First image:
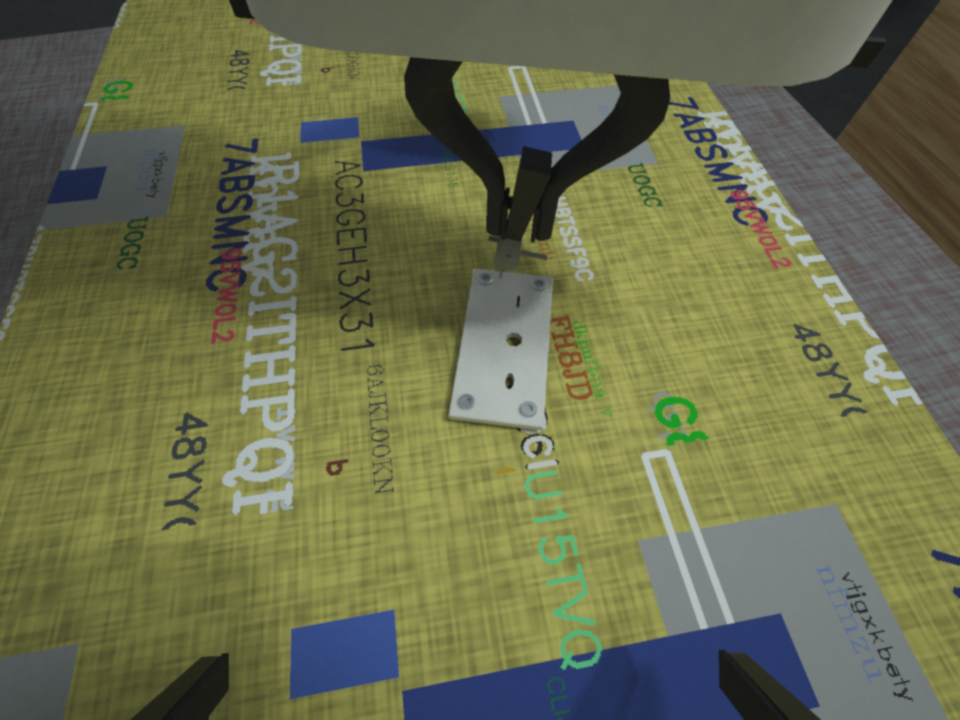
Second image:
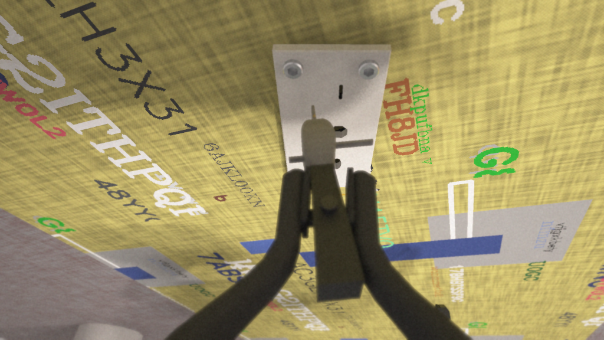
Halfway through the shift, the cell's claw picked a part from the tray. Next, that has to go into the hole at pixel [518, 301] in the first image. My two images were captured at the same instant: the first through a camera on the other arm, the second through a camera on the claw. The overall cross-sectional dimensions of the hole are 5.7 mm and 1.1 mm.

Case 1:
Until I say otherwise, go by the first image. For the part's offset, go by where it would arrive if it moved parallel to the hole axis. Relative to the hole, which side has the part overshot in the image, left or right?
Left
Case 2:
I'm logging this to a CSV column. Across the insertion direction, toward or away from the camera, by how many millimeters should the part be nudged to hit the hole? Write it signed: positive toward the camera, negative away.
3.2
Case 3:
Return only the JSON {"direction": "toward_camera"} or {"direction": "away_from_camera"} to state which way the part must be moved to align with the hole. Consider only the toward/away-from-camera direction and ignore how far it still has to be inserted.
{"direction": "toward_camera"}
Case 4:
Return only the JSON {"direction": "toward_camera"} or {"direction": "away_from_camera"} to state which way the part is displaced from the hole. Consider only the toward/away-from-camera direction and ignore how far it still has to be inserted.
{"direction": "away_from_camera"}
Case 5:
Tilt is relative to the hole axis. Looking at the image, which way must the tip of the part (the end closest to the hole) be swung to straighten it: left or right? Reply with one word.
right
